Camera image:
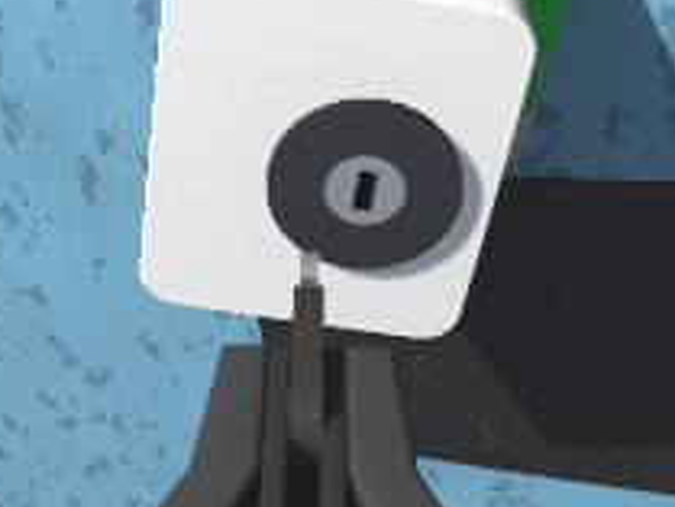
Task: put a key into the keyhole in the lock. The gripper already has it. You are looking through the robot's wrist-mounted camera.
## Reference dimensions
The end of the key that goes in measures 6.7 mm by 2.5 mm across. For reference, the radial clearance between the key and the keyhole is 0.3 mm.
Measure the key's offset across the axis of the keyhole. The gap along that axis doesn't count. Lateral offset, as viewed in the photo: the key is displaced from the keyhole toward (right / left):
Left
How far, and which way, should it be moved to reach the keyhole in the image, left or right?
7.9 mm right
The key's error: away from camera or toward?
Toward the camera.
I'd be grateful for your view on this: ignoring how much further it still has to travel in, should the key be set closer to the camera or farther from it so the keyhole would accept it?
farther
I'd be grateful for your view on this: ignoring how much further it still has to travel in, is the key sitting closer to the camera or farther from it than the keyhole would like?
closer
